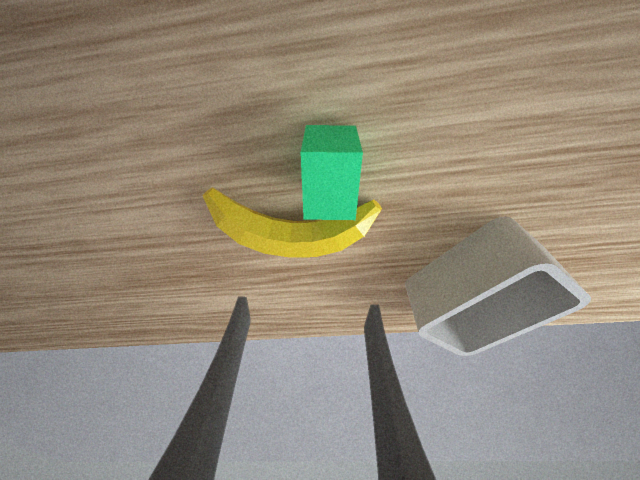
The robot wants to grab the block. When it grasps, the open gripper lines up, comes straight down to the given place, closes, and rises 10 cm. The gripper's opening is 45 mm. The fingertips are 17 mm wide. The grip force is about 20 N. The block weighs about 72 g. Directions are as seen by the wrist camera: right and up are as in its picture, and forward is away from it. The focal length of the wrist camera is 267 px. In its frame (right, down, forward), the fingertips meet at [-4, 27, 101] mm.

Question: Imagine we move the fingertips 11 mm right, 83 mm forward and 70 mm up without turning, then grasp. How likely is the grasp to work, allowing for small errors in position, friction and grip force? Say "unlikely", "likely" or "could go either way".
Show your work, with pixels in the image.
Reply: Open fingertips: [296, 175] and [362, 180]
Their height above the table: 28 mm
Way in: clear.
The fingers overlap it by 21 mm from their tips.
Width at the pads: 35 mm
Once gripped, the pads press on it head-on.
Weight: about 72 g
Center of mass: [330, 171], 3 mm horizontally from the middle of where it's gripped
The pads can hold that.
Answer: likely

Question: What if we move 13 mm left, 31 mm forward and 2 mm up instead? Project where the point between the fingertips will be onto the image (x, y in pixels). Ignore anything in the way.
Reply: [284, 291]

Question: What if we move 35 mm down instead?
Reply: [308, 404]

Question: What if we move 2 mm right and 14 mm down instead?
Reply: [314, 347]

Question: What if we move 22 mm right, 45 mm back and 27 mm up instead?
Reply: [403, 240]

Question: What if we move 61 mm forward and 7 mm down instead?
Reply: [312, 296]

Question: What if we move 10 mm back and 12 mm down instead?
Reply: [308, 356]

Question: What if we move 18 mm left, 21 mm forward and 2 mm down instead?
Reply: [271, 304]

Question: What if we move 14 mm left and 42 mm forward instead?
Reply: [285, 290]
